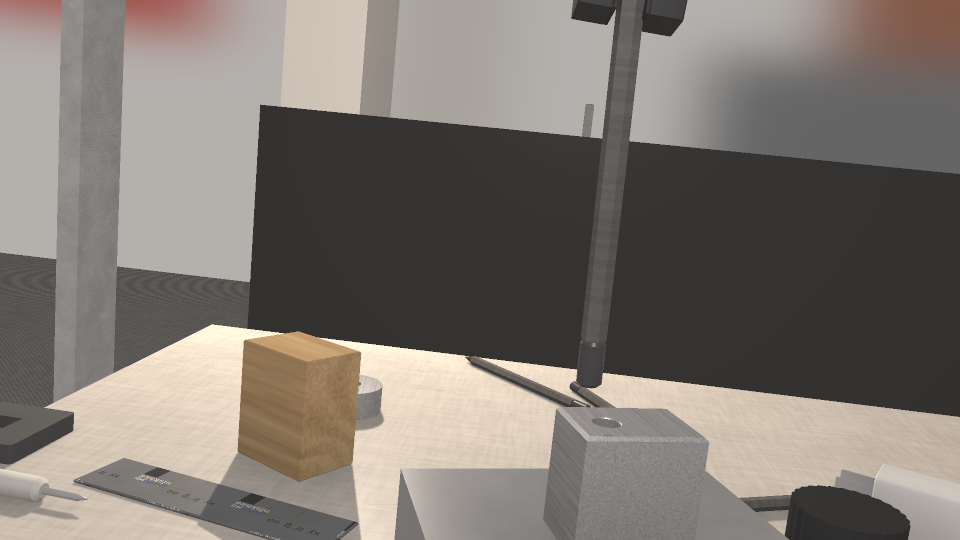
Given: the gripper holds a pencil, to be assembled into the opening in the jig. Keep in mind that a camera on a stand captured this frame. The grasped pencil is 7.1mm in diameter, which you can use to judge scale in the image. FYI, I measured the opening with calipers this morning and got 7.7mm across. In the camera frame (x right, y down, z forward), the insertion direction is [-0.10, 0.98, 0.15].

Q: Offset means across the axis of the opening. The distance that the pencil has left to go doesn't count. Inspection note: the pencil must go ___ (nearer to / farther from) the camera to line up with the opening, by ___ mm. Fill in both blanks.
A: Nearer to, 4.4 mm
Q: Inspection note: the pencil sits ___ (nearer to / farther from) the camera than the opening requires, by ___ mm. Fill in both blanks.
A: Farther from, 4.4 mm
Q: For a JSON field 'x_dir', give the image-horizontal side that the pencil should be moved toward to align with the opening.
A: right
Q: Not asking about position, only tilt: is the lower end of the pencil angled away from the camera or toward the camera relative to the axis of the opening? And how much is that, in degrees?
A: 3° away
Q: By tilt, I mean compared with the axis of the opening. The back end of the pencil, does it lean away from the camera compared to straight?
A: No
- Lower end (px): (588, 385)
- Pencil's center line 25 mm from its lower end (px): (598, 297)
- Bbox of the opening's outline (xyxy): [592, 417, 621, 427]
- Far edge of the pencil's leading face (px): (589, 382)
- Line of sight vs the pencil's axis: 71°
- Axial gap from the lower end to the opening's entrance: 8.4 mm
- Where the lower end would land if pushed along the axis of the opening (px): (584, 414)
